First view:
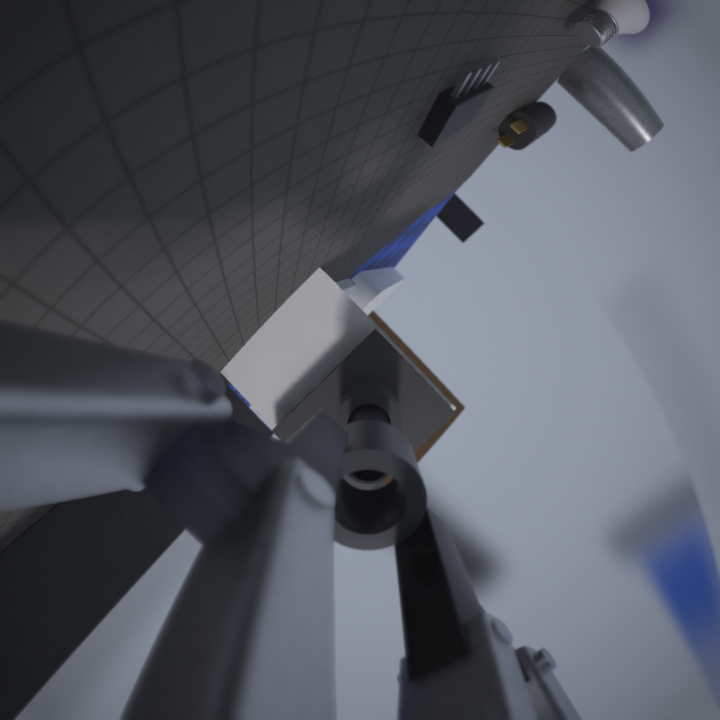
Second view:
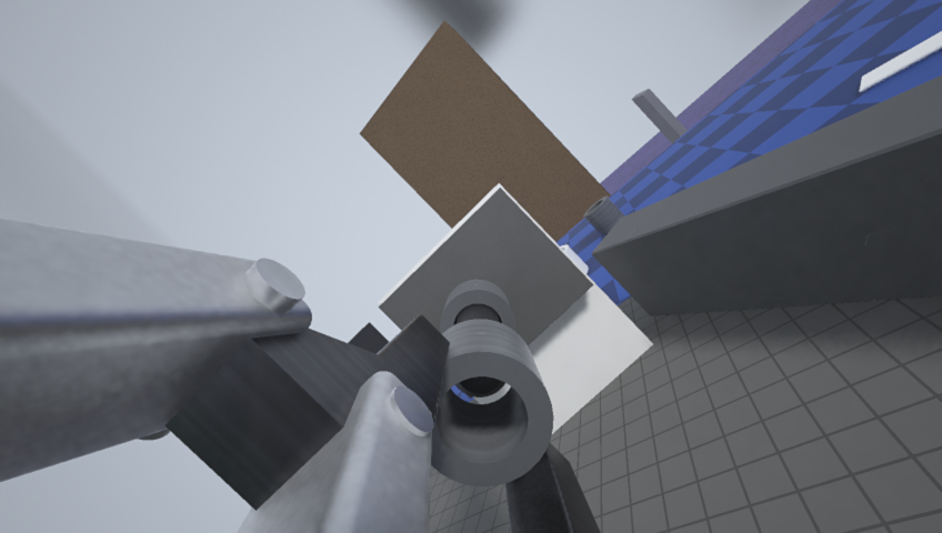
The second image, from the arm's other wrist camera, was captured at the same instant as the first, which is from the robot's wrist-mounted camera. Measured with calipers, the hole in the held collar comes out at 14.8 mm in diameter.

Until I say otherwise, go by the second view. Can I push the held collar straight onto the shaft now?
Yes. It's lined up and straight, so guide it straight on.
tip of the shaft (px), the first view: [368, 463]
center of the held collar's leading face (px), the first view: [368, 463]
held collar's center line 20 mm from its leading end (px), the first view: [367, 502]
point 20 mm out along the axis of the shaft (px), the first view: [368, 502]
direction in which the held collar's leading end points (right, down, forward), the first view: [0.03, -0.10, 0.99]
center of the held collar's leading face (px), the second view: [480, 371]
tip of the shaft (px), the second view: [479, 371]
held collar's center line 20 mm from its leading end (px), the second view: [482, 419]
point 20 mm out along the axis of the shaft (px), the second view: [481, 418]
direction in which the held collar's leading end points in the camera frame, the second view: [0.03, -0.10, 0.99]
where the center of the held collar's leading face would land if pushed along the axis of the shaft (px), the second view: [480, 370]
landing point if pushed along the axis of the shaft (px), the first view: [368, 463]
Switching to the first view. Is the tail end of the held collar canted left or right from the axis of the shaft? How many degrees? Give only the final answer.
0 degrees
